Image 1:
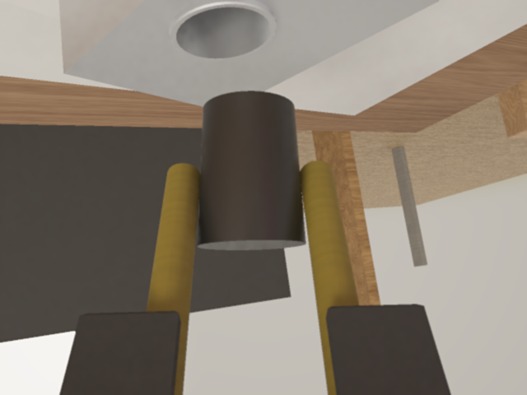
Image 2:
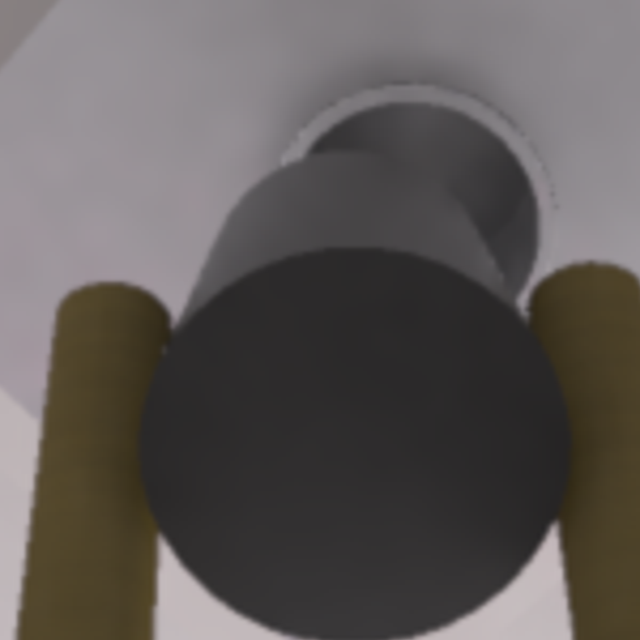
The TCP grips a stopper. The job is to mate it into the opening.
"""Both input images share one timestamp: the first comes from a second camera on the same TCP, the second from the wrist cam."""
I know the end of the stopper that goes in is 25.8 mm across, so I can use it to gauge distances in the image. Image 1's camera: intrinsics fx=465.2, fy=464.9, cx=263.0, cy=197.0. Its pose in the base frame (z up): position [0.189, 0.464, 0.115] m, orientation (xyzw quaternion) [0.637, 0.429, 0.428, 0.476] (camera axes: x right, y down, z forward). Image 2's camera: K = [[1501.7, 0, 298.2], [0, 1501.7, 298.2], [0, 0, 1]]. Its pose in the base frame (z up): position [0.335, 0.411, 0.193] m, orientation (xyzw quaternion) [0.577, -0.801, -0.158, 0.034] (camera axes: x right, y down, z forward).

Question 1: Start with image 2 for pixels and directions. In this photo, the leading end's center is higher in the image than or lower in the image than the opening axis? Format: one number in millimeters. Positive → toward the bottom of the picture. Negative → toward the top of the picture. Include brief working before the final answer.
Leading end at (347, 289), opening at (409, 230)
Gap along the axis ≈ 22.0 mm
Pushed straight in, it lands at (368, 226)
Its miss has a component of 2.7 px toward the top of the picture
Scale that way ≈ 9.67 px/mm
Offset = 2.7 / 9.67 = 0.3 mm
Answer: -0.3
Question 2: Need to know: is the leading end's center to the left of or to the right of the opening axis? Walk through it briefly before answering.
Leading end at (347, 289), opening at (409, 230)
Gap along the axis ≈ 22.0 mm
Pushed straight in, it lands at (368, 226)
Its miss has a component of 40.3 px to the left
Scale that way ≈ 9.97 px/mm
Offset = 40.3 / 9.97 = 4.0 mm
Answer: Left
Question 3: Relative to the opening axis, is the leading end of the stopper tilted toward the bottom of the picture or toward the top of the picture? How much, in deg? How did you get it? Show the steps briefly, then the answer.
Leading end at (347, 289)
30 mm back along its center line: (352, 417)
If it were straight, that would be at (304, 416)
The difference has a component of 0.2 px toward the top of the picture
At about 13.82 px/mm, that's 0.2 / 13.82 = 0.0 mm
Its back end leans asin(0.0 / 30) = 0° that way
Answer: 0 deg
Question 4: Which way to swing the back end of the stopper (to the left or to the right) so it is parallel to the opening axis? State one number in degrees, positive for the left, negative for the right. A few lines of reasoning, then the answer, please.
Leading end at (347, 289)
30 mm back along its center line: (352, 417)
If it were straight, that would be at (304, 416)
The difference has a component of 48.3 px to the right
At about 14.75 px/mm, that's 48.3 / 14.75 = 3.3 mm
Its back end leans asin(3.3 / 30) = 6° that way, so its leading end points to the left
Answer: 6
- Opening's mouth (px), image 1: (224, 35)
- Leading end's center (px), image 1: (248, 109)
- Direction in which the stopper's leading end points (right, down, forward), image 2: [0.02, -0.29, 0.96]
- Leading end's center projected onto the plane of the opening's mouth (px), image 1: (238, 34)
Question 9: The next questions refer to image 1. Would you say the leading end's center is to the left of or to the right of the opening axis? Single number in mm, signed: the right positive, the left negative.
4.0
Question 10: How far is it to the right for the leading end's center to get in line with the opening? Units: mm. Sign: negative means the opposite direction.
-4.0
